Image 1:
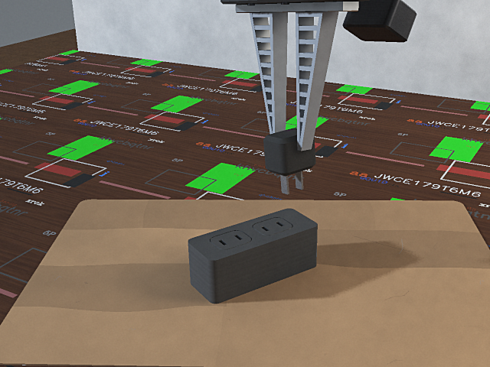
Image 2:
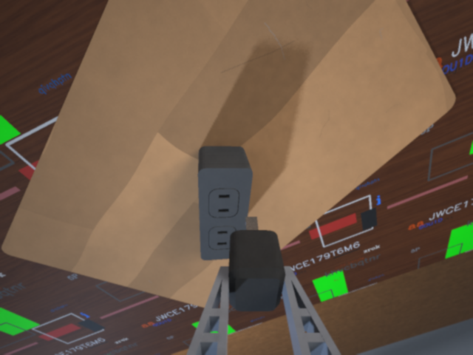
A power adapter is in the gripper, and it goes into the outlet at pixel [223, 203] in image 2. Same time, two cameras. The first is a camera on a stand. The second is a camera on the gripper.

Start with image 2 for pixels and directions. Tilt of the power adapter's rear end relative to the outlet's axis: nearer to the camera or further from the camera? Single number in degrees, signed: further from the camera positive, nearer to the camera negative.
-2

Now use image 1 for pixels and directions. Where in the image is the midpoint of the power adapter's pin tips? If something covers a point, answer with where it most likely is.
(292,191)

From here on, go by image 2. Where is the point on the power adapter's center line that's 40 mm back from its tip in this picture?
(256,294)

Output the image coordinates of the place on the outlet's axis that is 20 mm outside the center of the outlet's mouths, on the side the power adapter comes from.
(226,224)

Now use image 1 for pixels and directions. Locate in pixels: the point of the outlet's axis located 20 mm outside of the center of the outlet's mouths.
(272,200)

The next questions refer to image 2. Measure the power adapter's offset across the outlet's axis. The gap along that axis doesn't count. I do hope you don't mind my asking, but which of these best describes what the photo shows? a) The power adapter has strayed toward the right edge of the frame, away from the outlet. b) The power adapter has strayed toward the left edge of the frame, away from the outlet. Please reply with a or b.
a

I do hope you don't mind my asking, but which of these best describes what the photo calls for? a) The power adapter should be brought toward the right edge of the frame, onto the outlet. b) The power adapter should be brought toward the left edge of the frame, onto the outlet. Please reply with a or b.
b

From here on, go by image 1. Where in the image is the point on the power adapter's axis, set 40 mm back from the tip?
(288,134)

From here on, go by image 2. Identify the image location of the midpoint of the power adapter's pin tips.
(250,225)

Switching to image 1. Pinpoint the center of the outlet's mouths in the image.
(272,226)

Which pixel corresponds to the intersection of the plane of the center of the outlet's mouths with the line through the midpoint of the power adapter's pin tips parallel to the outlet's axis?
(292,230)

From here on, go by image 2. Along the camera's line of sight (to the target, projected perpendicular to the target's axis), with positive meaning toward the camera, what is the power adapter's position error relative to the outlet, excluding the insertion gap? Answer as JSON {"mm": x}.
{"mm": 5.1}

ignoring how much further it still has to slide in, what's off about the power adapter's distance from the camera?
it's too close

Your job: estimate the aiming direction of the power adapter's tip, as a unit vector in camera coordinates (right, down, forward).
[0.00, -0.53, 0.85]

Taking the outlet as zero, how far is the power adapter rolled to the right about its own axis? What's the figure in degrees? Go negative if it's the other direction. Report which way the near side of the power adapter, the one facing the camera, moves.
-4

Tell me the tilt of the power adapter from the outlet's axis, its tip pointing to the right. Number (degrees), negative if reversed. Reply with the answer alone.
7

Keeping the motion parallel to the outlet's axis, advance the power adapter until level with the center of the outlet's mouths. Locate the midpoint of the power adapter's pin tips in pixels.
(242,194)

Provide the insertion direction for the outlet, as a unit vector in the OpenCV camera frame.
[-0.13, -0.54, 0.83]

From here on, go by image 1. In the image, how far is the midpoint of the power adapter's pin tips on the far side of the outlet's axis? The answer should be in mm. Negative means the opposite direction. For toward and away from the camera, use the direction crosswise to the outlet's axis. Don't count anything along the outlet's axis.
-5.8
